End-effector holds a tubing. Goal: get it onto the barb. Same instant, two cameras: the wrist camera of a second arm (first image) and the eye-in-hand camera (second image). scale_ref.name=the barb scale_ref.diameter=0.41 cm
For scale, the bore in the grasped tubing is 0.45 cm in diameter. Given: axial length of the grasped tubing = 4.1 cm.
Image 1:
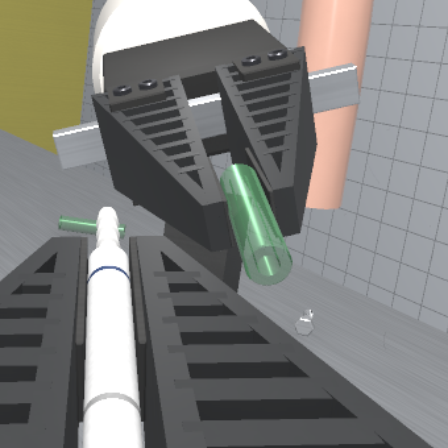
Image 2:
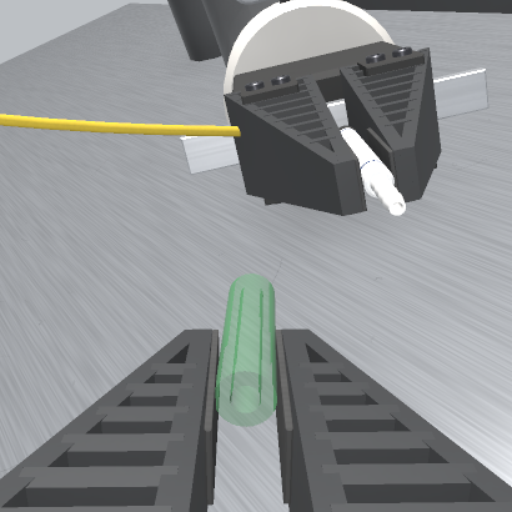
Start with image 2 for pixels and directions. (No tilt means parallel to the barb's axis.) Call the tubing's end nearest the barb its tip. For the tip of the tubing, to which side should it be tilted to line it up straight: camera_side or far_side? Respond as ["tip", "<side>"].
["tip", "camera_side"]
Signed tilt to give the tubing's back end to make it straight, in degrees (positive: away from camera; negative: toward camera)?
+2°
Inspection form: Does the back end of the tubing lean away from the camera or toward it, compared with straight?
The back end leans 2° toward the camera.
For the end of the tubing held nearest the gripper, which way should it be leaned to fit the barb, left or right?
right
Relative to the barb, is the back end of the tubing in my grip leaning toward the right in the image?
No
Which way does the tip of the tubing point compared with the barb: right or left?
Right
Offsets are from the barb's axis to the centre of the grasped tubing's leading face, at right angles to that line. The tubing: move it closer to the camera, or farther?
Closer
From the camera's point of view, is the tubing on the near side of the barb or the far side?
The far side.
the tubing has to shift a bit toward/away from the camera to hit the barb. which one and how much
toward, 7.8 mm
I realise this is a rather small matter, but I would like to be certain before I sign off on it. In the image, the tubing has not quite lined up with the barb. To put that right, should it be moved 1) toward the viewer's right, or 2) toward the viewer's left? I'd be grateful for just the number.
1
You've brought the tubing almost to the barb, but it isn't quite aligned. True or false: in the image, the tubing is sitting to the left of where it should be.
True
